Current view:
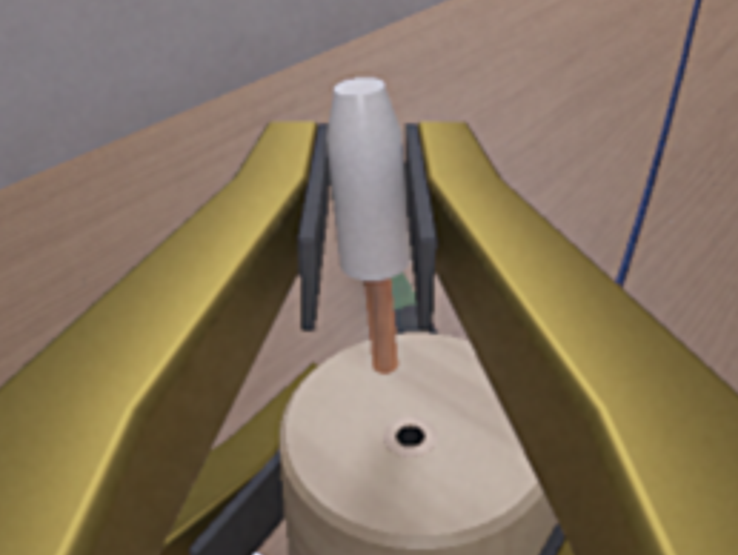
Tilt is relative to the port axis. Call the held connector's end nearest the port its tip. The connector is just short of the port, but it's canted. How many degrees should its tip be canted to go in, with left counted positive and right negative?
+3°
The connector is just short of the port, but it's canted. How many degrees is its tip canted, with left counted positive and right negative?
-3°
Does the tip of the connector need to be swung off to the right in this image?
No.
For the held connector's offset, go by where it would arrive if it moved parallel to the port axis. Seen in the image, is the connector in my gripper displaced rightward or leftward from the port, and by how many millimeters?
Leftward, 3.2 mm
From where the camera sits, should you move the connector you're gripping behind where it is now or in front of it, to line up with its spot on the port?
In front
